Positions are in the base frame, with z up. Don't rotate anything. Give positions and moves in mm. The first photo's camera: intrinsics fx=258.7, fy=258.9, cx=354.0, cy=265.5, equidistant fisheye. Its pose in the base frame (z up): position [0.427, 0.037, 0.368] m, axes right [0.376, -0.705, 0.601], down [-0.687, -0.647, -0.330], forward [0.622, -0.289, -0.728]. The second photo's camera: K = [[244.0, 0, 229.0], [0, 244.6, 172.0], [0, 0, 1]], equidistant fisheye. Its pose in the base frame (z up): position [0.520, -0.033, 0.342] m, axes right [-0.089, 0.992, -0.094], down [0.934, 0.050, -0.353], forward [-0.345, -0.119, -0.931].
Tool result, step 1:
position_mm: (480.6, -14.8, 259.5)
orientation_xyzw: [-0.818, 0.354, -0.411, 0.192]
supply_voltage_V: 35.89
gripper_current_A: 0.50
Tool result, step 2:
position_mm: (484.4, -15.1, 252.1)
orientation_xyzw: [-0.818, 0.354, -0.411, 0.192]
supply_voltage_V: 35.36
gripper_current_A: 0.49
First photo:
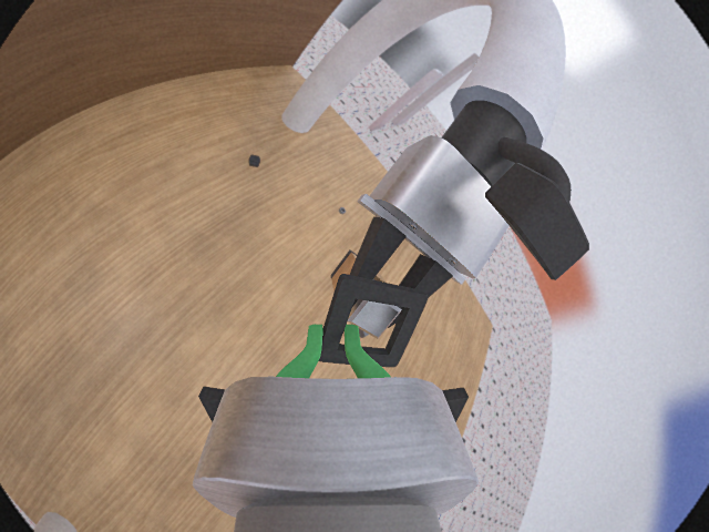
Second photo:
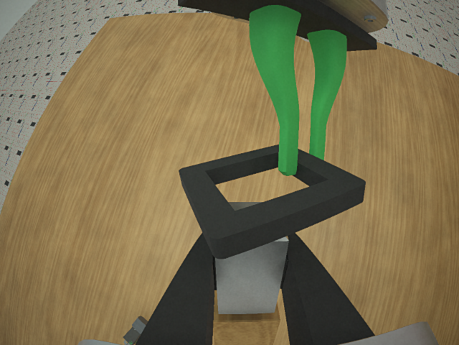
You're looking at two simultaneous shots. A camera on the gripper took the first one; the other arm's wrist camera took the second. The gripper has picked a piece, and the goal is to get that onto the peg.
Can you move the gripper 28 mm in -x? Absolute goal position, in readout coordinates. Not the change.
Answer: (456.4, -15.1, 252.1)
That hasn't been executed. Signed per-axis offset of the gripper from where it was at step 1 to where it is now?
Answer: (3.8, -0.3, -7.4)
